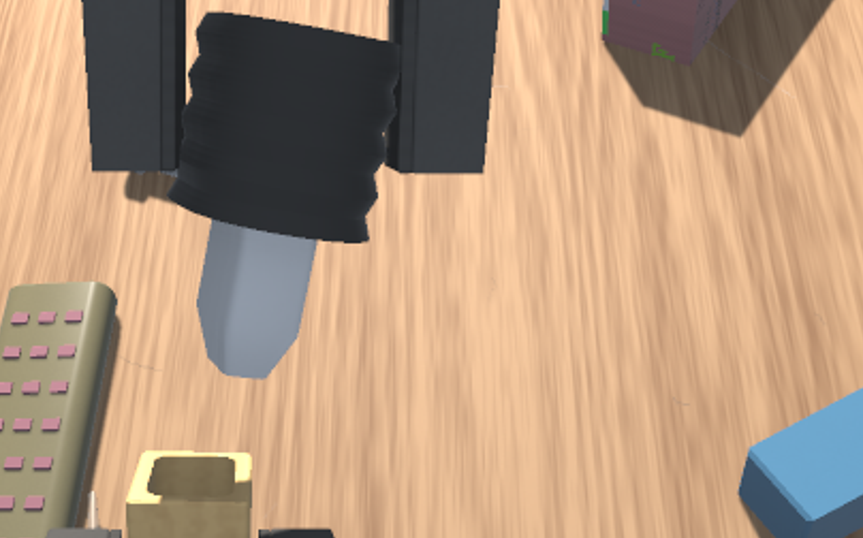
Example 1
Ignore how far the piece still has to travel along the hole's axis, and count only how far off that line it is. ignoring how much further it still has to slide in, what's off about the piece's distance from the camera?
it's too close

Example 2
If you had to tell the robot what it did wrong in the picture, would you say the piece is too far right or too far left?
I'd say it's too far right.

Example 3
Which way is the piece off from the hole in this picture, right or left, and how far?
Right, 6 mm

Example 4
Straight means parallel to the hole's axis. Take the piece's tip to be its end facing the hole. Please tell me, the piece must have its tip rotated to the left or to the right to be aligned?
To the right.

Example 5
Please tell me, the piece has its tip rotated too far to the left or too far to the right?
Too far to the left.

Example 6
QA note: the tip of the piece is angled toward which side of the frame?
Left
